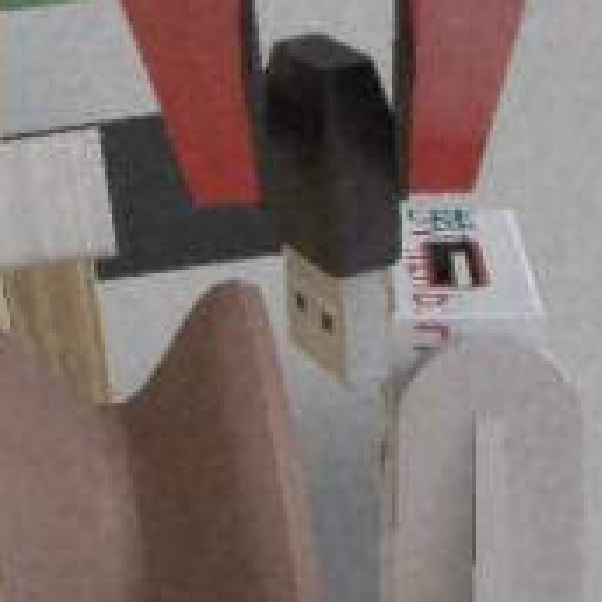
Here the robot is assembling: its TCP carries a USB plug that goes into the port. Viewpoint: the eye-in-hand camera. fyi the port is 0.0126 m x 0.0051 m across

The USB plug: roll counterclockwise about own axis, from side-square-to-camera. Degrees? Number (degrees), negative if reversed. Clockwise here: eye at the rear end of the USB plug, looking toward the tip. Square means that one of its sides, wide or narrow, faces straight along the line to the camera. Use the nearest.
28

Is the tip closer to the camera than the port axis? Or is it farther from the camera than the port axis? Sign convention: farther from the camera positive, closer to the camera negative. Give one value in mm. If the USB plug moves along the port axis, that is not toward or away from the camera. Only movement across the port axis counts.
-28

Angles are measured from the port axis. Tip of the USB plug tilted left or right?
Right

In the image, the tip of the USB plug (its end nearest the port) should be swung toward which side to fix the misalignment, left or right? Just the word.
left

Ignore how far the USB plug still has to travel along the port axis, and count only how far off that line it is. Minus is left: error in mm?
-12 mm

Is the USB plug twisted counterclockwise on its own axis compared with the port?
Yes

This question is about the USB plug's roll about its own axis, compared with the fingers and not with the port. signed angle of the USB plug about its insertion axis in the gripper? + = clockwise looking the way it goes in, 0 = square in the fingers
-28°

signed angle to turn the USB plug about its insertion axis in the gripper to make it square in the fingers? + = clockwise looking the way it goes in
+28°

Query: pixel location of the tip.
[337, 359]

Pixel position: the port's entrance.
[453, 263]

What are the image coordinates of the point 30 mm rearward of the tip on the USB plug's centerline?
[322, 65]

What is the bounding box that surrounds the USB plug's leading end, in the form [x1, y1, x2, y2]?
[288, 331, 389, 389]

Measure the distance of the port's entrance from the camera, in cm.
21.1 cm

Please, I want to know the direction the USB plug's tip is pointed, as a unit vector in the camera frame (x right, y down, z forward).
[0.09, 0.94, 0.34]

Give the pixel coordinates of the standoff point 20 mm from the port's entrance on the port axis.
[456, 89]

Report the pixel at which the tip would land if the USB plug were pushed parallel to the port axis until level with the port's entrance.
[337, 371]

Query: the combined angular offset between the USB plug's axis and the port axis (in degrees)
3 degrees
